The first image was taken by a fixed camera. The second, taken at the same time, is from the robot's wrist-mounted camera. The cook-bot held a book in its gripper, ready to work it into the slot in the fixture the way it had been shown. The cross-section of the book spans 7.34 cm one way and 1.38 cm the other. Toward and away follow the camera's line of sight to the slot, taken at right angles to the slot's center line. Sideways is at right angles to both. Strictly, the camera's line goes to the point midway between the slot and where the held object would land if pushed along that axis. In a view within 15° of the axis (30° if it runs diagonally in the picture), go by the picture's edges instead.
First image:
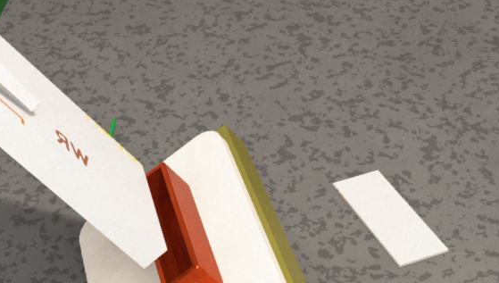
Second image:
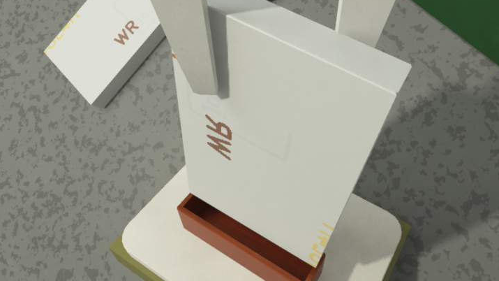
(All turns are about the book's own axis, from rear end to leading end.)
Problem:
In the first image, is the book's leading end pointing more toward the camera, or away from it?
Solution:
Away
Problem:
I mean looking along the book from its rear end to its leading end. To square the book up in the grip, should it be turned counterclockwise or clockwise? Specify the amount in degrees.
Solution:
28° counterclockwise
